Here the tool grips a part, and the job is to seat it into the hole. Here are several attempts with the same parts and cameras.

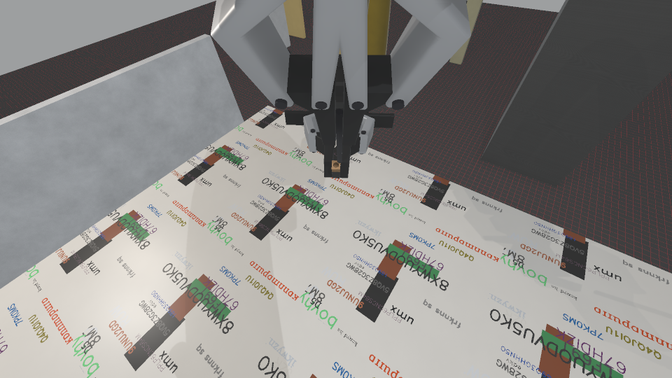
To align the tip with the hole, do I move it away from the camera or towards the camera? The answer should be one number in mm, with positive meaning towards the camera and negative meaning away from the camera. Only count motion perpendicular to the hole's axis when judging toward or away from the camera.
0.5
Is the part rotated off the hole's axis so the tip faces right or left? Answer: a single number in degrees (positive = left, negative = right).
0
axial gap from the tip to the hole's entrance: 7.0 mm

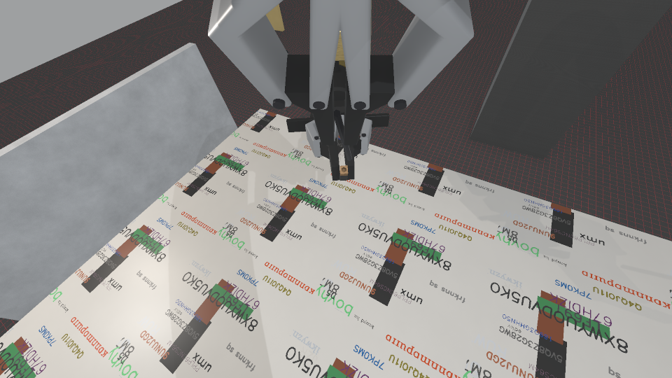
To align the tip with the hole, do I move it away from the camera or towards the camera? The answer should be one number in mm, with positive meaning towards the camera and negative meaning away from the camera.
0.6
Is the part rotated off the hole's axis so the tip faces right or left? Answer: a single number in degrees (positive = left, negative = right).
-8
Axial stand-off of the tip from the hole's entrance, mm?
Hard to tell from this far: about 17 to 40 mm. A closer look would settle it.

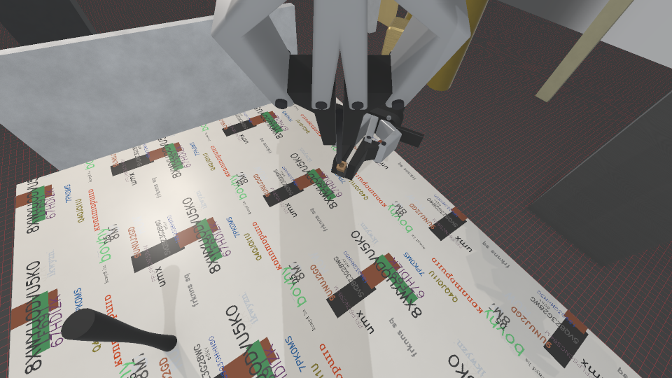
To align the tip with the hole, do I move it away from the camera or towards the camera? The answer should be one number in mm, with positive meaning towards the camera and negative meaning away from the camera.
-2.9
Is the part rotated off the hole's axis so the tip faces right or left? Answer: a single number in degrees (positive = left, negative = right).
3
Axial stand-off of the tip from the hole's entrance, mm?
Hard to tell from this far: about 8 to 29 mm. A closer look would settle it.

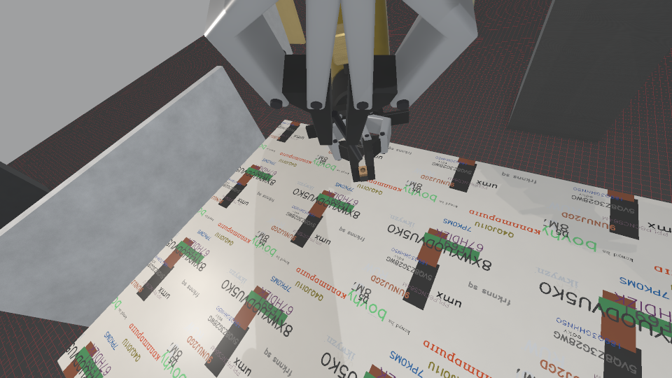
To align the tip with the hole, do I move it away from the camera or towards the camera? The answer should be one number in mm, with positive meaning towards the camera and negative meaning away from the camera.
1.1
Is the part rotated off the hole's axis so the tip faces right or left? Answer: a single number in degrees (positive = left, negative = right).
-8
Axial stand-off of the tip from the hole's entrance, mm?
Hard to tell from this far: about 16 to 38 mm. A closer look would settle it.
